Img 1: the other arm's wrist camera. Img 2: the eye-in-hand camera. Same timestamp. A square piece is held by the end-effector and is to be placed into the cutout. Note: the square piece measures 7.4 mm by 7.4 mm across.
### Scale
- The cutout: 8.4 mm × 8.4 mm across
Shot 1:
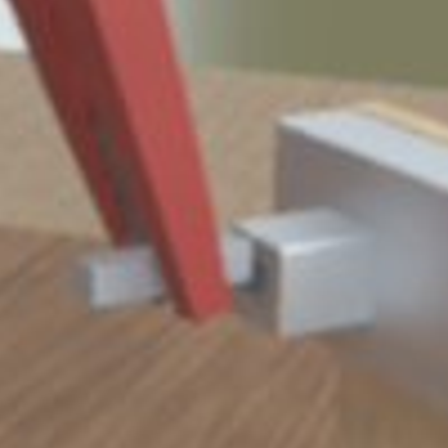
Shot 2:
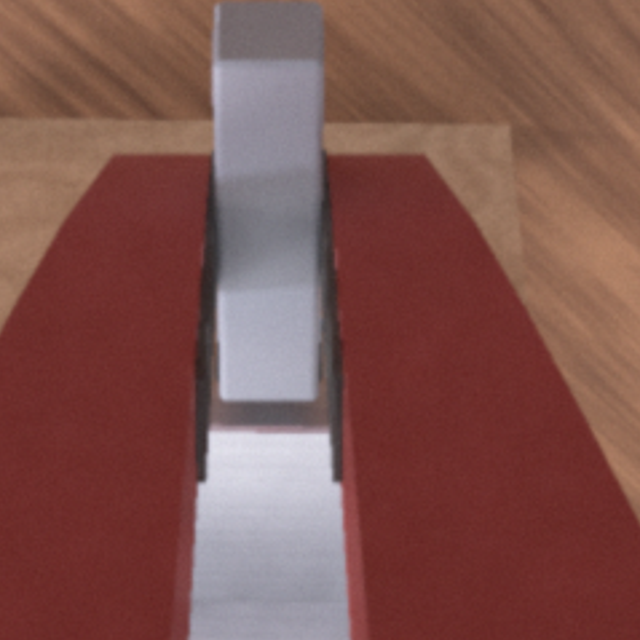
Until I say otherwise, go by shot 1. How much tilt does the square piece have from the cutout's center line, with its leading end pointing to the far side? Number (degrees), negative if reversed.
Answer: 0.0
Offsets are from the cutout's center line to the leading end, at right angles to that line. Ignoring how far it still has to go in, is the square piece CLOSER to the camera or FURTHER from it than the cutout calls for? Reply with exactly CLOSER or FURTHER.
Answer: CLOSER
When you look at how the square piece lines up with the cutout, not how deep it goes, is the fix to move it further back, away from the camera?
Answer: Yes
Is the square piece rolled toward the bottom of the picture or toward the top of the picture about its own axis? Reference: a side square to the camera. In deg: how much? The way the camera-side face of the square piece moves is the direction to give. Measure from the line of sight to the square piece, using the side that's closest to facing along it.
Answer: Unclear from this view: somewhere between 11.0° up and 39.0° down. A closer look or another angle would help.
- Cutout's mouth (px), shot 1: (253, 280)
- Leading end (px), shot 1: (240, 256)
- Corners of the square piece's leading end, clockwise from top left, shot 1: (230, 231), (252, 241), (251, 281), (229, 270)
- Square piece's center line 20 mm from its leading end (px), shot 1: (143, 272)
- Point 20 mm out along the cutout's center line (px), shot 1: (157, 297)
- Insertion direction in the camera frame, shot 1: [0.86, -0.11, 0.50]
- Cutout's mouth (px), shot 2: (269, 348)
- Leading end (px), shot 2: (269, 368)
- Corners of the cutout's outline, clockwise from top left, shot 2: (218, 310), (322, 312), (322, 387), (214, 385)
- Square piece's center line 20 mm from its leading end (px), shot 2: (268, 168)
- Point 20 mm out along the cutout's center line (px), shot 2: (269, 153)
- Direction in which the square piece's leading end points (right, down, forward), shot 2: [0.00, 0.77, 0.64]
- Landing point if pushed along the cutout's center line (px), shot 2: (269, 394)
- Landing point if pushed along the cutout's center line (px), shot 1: (253, 253)
